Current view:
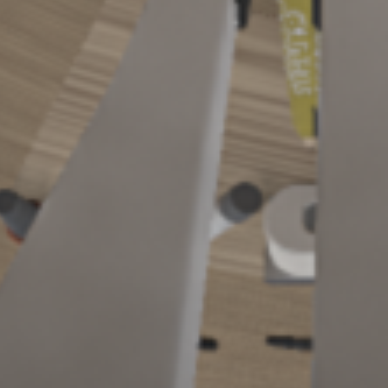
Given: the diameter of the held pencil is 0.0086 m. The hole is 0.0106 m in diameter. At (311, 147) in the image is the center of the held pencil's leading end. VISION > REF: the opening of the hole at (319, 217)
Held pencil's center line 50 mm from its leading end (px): (304, 52)
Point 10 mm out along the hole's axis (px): (318, 206)
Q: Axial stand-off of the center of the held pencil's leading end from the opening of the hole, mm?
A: Hard to tell from this far: probably 36 to 65 mm. A closer look would settle it.
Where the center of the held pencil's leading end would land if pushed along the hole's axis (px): (316, 211)
